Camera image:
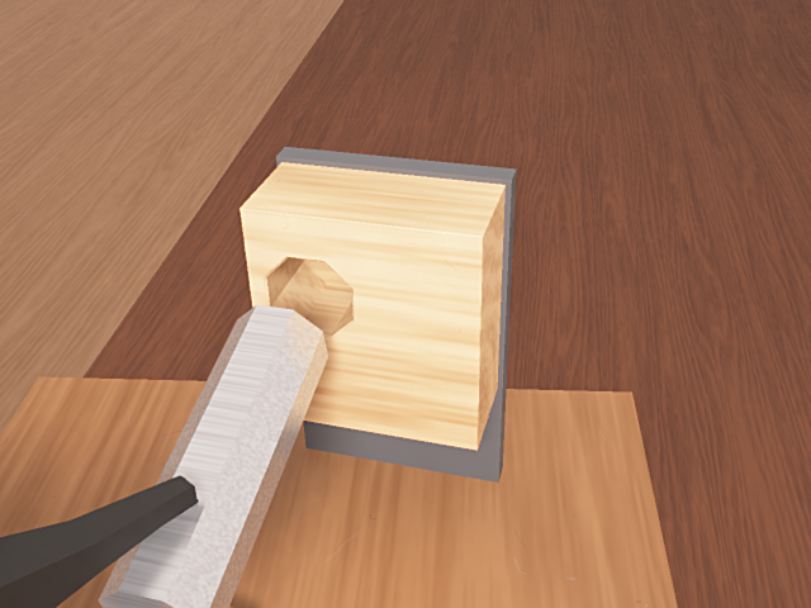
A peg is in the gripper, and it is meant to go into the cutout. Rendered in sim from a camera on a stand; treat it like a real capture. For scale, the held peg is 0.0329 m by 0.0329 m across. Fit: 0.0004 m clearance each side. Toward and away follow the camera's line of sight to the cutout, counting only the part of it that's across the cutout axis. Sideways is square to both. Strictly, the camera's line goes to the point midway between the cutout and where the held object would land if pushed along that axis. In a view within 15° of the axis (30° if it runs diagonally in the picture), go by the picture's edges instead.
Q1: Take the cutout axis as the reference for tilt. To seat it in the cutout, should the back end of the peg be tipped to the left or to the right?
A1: left

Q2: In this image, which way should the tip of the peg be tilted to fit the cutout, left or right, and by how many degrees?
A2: Right, 8 degrees

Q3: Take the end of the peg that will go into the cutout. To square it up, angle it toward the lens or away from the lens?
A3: Away from the lens

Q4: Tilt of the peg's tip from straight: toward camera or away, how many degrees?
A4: Toward, 11°

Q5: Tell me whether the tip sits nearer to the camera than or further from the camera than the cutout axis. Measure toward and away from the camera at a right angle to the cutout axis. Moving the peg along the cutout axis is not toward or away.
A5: Further
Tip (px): (282, 338)
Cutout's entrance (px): (309, 299)
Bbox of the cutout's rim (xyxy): [266, 259, 352, 338]
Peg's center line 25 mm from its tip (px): (259, 391)
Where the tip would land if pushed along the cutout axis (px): (301, 310)
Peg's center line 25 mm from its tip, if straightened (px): (255, 379)
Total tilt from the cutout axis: 14 degrees
